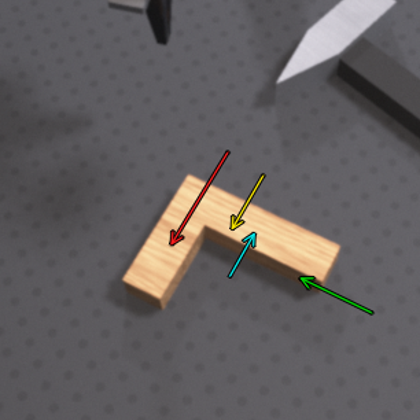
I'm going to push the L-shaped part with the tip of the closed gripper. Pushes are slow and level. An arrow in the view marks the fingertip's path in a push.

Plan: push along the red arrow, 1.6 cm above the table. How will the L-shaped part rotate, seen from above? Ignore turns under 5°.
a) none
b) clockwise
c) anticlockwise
c
